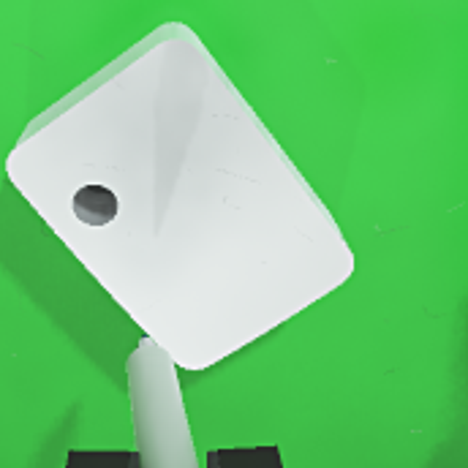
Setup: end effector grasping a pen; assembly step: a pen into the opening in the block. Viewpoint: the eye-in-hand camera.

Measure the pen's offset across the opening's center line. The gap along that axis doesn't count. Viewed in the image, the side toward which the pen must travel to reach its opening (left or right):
Left
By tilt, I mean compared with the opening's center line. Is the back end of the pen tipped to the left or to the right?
right
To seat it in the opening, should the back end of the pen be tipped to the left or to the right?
left
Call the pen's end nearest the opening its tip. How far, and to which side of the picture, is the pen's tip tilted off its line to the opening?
4° to the left
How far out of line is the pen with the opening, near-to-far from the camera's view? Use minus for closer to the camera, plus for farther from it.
+29.1 mm
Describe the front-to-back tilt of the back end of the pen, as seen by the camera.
Leaning toward the camera
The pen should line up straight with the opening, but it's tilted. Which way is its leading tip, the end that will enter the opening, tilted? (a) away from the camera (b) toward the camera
a
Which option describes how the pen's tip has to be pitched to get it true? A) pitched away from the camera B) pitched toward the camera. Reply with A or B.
B
